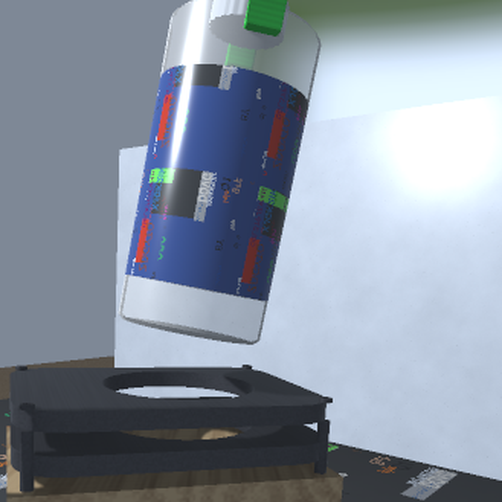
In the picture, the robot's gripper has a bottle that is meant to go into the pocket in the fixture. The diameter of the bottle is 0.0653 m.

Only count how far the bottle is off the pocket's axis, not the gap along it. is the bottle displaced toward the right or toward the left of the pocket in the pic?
toward the right

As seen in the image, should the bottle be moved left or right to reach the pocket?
Left

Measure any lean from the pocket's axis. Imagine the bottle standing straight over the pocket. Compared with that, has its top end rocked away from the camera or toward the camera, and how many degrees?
Away from the camera, 2 degrees.

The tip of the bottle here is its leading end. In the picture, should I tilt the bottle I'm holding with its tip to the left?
No

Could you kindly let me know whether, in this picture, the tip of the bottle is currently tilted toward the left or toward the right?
The tip is tilted toward the left.

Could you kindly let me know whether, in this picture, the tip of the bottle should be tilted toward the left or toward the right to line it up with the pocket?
The tip should be tilted toward the right.
